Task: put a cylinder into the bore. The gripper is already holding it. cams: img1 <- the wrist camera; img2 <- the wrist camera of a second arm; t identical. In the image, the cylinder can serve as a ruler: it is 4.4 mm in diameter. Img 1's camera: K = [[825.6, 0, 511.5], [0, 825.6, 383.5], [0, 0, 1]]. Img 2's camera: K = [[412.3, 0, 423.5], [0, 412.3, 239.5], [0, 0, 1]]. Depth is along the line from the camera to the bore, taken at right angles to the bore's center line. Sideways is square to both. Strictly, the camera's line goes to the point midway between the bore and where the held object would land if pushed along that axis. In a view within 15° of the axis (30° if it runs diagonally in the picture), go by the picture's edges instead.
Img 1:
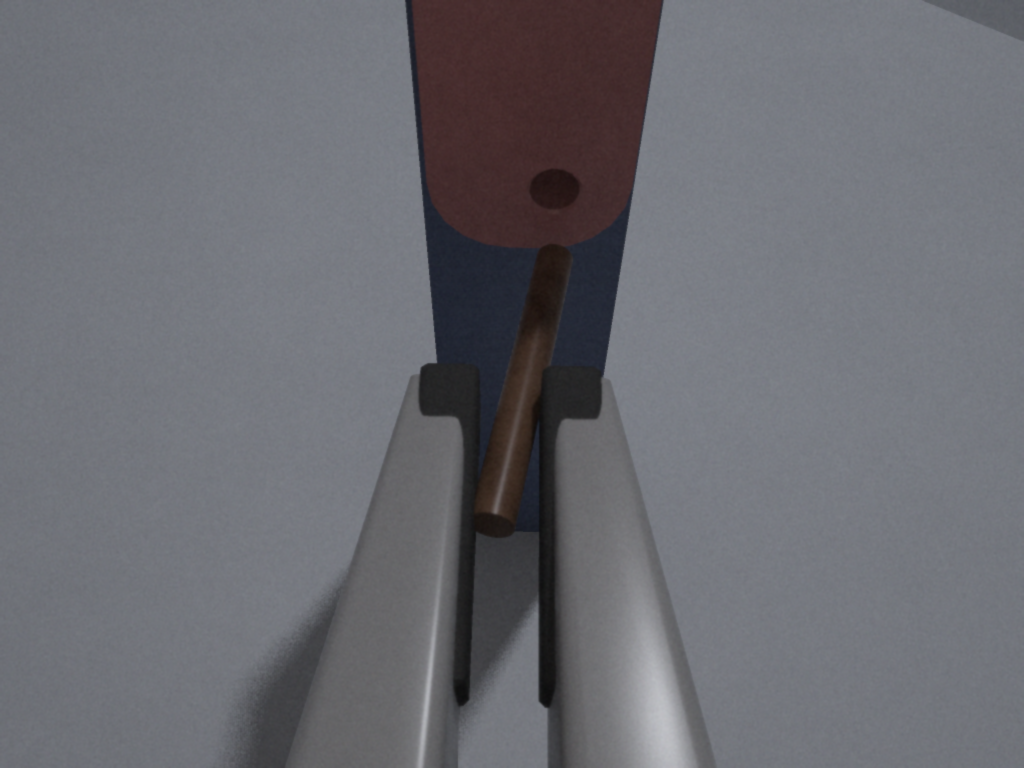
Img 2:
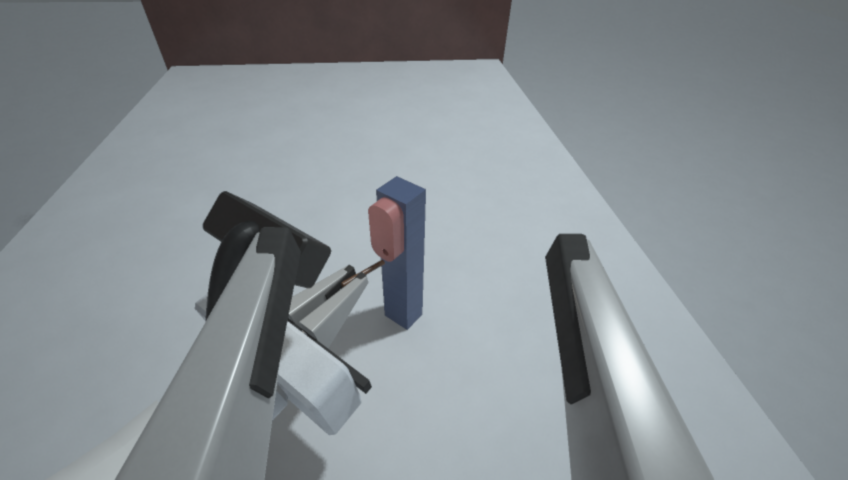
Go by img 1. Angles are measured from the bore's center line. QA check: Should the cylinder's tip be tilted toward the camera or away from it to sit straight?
The tip should be tilted 2.1° toward the camera.
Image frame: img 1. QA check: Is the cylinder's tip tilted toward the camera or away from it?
The tip is tilted 2.1° away from the camera.
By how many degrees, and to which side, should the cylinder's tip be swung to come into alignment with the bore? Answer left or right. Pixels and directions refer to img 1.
9.9 degrees, left
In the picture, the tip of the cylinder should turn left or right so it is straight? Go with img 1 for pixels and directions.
left
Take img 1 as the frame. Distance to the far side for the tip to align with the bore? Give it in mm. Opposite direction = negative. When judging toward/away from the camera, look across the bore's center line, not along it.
-7.3
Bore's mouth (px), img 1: (554, 191)
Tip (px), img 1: (554, 258)
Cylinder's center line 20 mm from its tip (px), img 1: (525, 383)
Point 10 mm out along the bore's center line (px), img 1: (556, 250)
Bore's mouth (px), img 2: (385, 252)
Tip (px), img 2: (383, 261)
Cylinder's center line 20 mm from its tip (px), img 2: (362, 274)
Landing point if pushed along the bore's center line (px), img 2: (385, 259)
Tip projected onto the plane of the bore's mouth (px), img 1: (554, 239)
